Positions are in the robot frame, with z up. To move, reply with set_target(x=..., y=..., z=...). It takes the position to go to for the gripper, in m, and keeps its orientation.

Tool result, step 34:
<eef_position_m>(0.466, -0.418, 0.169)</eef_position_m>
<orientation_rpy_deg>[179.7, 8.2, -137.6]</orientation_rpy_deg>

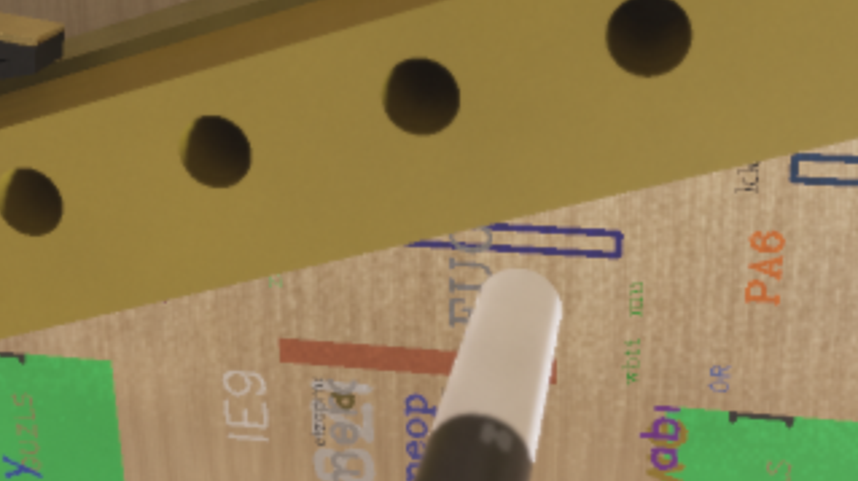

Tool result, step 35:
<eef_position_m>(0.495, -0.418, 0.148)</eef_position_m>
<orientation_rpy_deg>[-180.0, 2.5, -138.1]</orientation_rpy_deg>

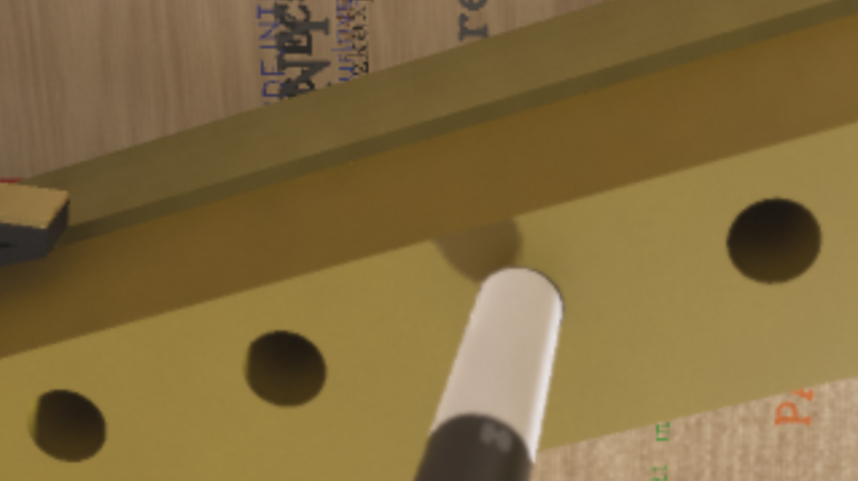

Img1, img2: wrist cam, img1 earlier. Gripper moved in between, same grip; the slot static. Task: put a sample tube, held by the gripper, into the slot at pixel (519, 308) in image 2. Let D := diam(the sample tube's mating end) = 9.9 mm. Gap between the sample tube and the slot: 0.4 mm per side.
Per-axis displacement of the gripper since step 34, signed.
(0.029, 0.000, -0.021)

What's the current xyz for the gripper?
(0.495, -0.418, 0.148)

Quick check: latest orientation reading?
[-180.0, 2.5, -138.1]

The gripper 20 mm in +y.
set_target(x=0.495, y=-0.398, z=0.148)
